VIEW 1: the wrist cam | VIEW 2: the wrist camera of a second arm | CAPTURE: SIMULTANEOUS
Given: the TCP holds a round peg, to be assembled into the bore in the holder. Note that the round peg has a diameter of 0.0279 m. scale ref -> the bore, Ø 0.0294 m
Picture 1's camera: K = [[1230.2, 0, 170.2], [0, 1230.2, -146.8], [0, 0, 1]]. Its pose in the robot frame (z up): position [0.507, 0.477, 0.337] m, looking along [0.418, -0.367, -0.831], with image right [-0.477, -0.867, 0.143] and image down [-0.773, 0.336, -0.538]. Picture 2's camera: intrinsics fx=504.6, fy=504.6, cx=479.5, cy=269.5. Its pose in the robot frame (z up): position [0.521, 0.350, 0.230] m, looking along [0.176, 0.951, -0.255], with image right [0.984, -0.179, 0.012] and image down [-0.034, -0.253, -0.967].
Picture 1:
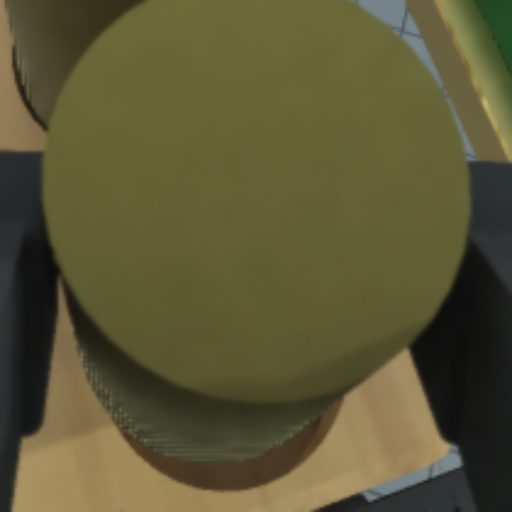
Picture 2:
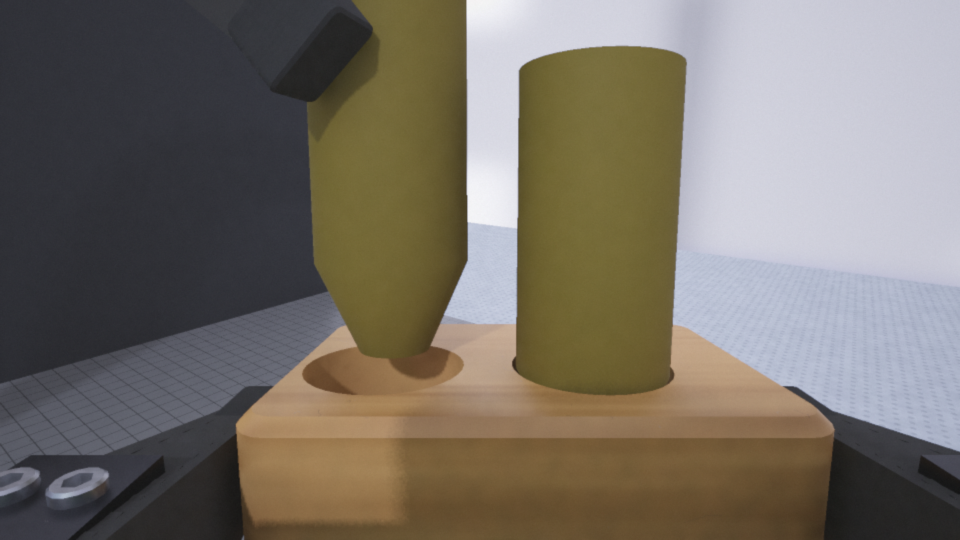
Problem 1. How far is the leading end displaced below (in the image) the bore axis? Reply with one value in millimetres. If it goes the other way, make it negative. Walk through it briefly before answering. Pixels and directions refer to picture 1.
Leading end at [202, 338], bore at [222, 349]
Gap along the axis ≈ 2.7 mm
Pushed straight in, it lands at [200, 342]
Its miss has a component of 7.2 px toward the top of the picture
Scale that way ≈ 9.19 px/mm
Offset = 7.2 / 9.19 = 0.8 mm
=> -0.8

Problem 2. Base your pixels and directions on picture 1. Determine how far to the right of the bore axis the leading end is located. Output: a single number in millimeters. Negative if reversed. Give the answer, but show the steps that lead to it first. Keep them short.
Leading end at [202, 338], bore at [222, 349]
Gap along the axis ≈ 2.7 mm
Pushed straight in, it lands at [200, 342]
Its miss has a component of 21.7 px left
Scale that way ≈ 8.61 px/mm
Offset = 21.7 / 8.61 = 2.5 mm
=> -2.5
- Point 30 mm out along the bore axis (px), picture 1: [244, 301]
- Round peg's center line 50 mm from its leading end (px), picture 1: [234, 238]
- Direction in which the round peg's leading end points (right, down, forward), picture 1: [-0.03, 0.50, 0.87]
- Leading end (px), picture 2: [395, 347]
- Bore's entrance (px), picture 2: [385, 365]
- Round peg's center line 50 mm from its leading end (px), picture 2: [388, 73]
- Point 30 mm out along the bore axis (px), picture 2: [380, 203]
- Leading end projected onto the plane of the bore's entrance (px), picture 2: [395, 361]
